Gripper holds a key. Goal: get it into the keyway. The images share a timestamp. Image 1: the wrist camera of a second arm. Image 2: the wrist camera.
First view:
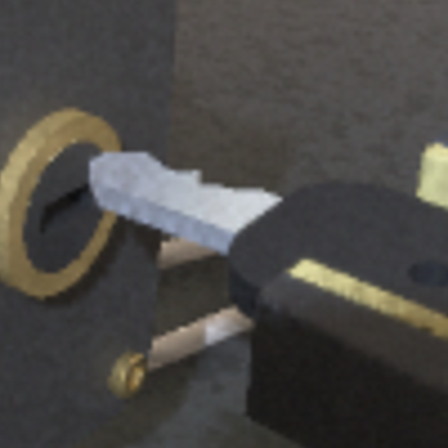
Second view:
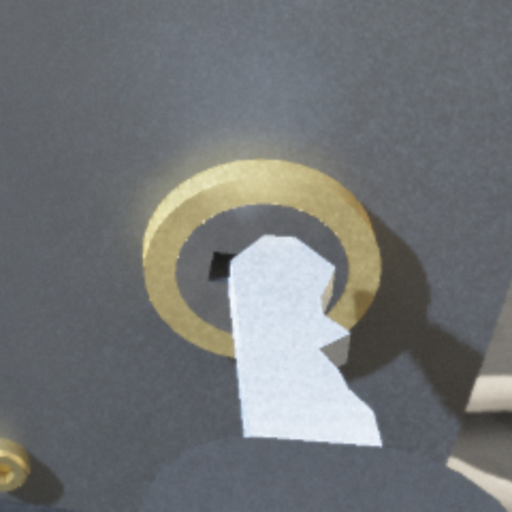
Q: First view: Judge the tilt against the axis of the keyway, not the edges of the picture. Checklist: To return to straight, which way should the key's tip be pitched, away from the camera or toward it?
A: The tip should be pitched 2.4° toward the camera.
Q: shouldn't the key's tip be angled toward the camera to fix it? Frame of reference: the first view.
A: yes
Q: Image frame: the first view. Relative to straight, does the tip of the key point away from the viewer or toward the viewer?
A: away
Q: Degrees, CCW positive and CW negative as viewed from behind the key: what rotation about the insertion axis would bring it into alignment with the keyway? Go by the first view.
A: -5.5°
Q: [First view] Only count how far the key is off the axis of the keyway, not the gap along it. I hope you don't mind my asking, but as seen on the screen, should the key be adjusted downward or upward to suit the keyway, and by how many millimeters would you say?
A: Downward, 5 mm
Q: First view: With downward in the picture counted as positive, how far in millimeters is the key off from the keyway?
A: -5 mm
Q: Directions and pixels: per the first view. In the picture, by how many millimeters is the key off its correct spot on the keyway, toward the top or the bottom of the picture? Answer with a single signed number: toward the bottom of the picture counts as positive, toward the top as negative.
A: -5 mm
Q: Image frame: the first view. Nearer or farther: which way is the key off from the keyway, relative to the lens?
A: Nearer
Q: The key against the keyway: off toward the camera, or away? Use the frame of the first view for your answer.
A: toward the camera
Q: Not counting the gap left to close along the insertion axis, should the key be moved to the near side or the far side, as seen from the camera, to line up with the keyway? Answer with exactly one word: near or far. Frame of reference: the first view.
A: far
